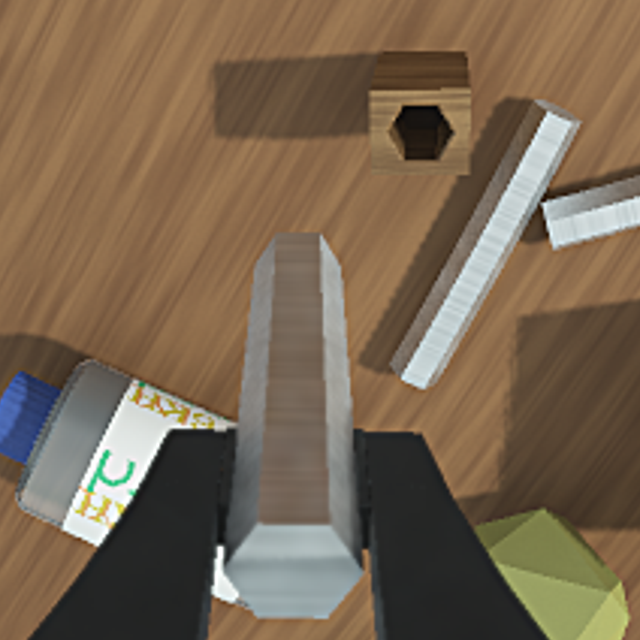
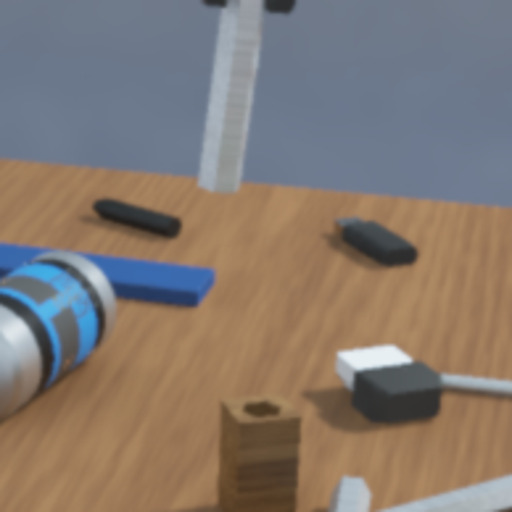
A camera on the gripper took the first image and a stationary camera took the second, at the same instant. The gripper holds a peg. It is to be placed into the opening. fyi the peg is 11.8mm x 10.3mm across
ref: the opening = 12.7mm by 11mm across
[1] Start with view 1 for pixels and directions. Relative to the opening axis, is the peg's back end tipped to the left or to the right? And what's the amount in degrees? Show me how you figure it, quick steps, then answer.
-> Tip at (297, 266)
50 mm back along its center line: (294, 450)
If it were straight, that would be at (238, 451)
The difference has a component of 55.4 px to the right
At about 10.13 px/mm, that's 55.4 / 10.13 = 5.5 mm
Its back end leans asin(5.5 / 50) = 6° that way, so its tip points to the left
Answer: Right, 6°
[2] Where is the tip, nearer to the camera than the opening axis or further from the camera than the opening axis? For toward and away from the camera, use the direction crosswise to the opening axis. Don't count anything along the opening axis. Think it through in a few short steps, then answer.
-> View 1: tip at (297, 266), opening at (420, 133)
View 2: tip at (218, 187), opening at (261, 408)
Let g be the gap along the axis, d the offset away from view 1's camera, and s the offset to the right in view 1
s ≈ -15.3 mm
In view 1 it looks 19.8 mm out along the axis: 0.28 g + 0.95 d + 0.11 s = 19.8
In view 2 it looks 59.8 mm out along the axis: 0.92 g - 0.39 d + 0.07 s = 59.8
Solving: g = 67.3 mm, d = 2.8 mm
Answer: Further
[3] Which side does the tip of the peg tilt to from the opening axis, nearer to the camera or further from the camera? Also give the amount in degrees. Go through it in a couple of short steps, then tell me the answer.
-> Tip at (297, 266)
50 mm back along its center line: (294, 450)
If it were straight, that would be at (238, 451)
The difference has a component of 10.5 px nearer to the camera
At about 8.17 px/mm, that's 10.5 / 8.17 = 1.3 mm
Its back end leans asin(1.3 / 50) = 1° that way, so its tip points further from the camera
Answer: Further, 1°
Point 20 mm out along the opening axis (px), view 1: (418, 164)
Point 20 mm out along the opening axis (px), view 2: (264, 345)
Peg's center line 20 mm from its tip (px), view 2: (228, 114)
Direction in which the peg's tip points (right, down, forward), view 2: [-0.16, 0.87, 0.46]
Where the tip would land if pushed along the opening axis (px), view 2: (211, 413)
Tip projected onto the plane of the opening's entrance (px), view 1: (339, 133)
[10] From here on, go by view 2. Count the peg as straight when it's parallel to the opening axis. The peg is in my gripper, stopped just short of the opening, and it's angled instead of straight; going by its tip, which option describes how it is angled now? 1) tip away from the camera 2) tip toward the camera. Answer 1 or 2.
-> 2
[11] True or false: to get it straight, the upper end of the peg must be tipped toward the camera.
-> True
